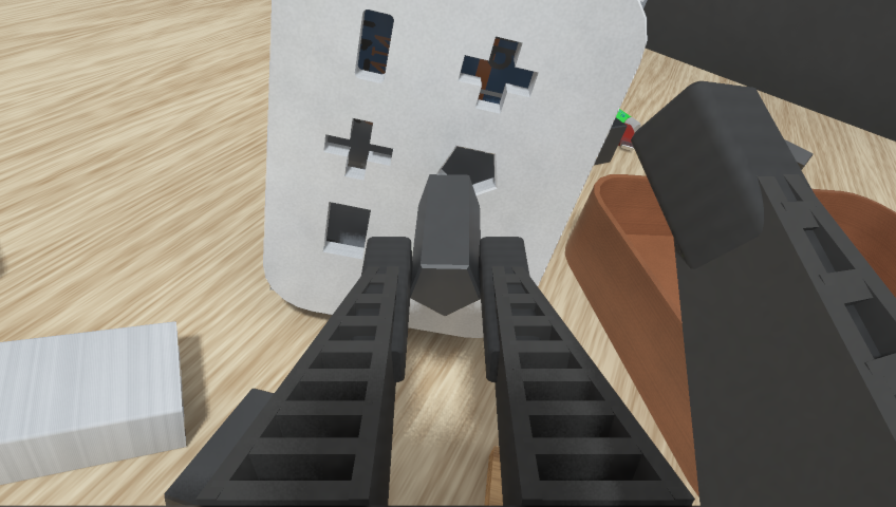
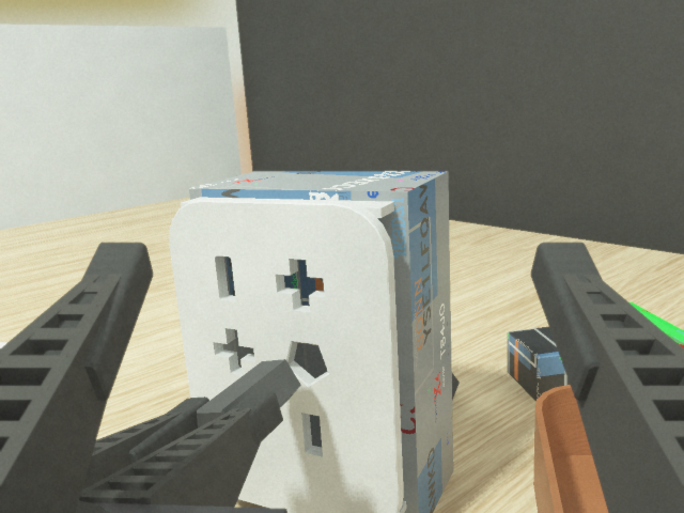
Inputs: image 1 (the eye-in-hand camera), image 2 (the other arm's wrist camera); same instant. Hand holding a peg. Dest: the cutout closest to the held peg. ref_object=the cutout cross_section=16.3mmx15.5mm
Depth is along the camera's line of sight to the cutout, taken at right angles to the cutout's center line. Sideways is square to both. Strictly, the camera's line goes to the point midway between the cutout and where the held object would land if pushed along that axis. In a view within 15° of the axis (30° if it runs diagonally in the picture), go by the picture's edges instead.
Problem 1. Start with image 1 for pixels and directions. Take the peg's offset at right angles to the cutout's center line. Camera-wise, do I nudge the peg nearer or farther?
nearer
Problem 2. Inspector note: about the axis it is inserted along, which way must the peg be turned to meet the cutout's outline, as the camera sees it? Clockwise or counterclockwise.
clockwise
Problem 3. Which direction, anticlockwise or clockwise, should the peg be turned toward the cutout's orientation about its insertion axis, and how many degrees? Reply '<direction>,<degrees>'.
clockwise,13
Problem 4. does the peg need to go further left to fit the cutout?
no
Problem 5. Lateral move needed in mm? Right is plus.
5 mm
